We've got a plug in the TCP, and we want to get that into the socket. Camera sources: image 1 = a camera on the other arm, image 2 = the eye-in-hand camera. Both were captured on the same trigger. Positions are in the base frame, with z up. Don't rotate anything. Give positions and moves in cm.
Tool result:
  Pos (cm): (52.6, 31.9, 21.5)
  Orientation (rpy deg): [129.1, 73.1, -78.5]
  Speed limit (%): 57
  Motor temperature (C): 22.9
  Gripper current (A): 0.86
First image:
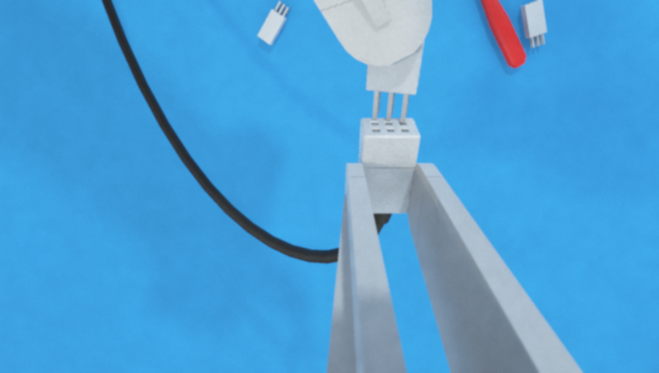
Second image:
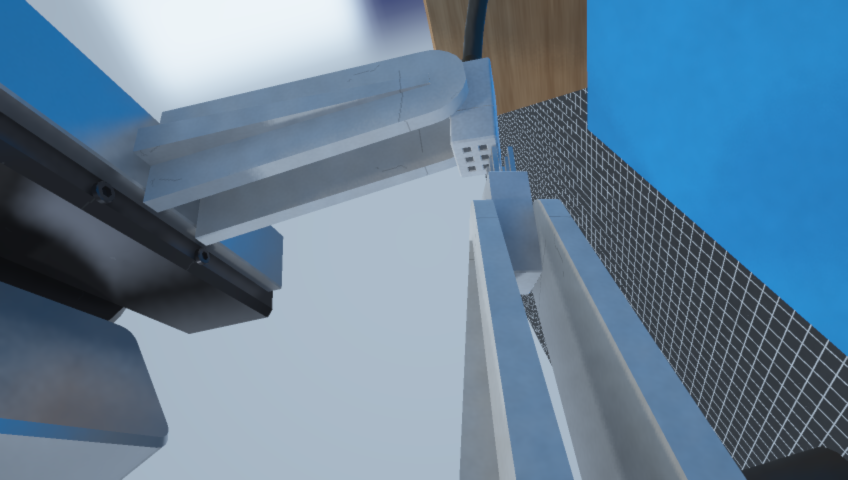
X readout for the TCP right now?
52.6 cm
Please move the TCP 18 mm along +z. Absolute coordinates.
(52.6, 31.9, 23.3)
